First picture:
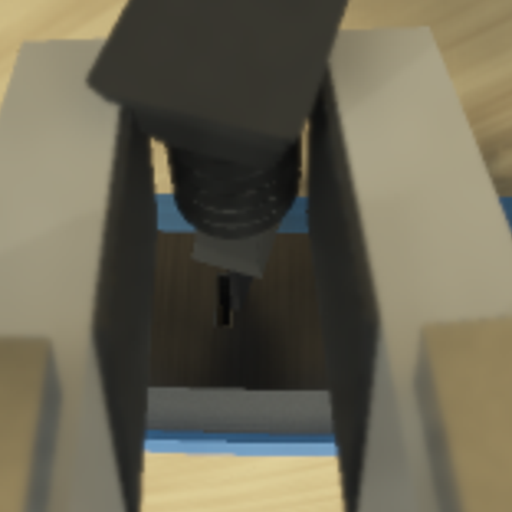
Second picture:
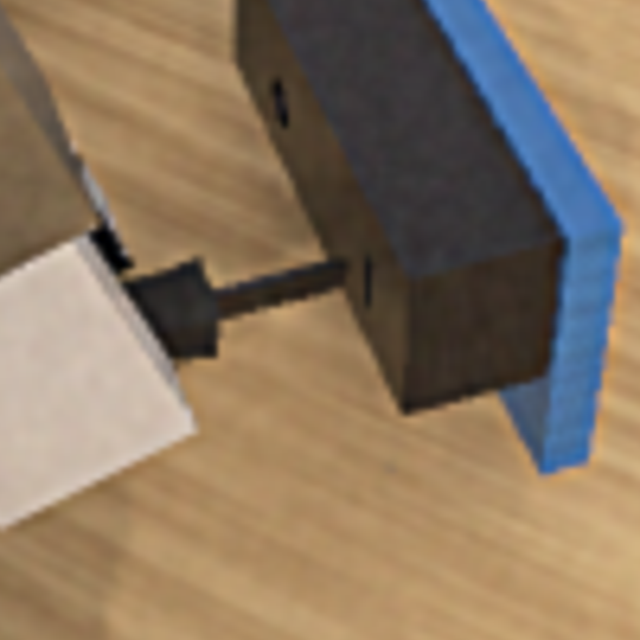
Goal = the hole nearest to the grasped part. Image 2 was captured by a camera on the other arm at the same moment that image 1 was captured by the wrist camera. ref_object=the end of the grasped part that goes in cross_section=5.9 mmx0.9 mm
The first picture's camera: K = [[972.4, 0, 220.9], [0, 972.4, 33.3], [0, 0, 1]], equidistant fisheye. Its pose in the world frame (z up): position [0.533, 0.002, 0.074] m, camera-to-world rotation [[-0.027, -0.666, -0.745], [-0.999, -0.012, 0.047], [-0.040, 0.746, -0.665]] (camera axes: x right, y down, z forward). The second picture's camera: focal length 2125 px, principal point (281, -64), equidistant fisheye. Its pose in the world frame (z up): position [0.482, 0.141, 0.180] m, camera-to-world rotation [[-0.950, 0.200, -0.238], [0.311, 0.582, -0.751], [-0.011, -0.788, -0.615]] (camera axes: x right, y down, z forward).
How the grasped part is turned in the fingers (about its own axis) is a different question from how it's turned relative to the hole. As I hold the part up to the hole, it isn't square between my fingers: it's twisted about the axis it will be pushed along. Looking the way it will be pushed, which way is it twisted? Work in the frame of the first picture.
Clockwise

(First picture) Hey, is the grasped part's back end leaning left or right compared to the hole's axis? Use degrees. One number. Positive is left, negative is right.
1

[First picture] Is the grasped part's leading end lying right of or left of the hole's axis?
Right

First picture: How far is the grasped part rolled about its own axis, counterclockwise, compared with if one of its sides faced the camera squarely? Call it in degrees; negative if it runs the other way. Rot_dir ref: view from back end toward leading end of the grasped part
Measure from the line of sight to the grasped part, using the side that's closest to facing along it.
-22

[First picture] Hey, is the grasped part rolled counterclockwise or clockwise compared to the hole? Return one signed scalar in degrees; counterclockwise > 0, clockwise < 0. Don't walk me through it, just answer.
-17
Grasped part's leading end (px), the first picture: (244, 292)
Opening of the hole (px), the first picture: (224, 299)
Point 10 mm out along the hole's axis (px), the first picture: (221, 258)
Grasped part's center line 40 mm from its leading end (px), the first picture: (229, 74)
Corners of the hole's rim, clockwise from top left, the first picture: (218, 274), (231, 274), (229, 324), (216, 324)
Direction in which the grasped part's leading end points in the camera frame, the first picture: [0.05, 0.66, 0.75]
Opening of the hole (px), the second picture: (368, 283)
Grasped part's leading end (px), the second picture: (346, 272)
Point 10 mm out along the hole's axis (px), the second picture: (272, 307)
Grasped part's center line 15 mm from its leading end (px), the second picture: (203, 308)
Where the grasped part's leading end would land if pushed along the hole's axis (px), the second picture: (360, 268)
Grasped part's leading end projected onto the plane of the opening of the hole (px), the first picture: (244, 298)
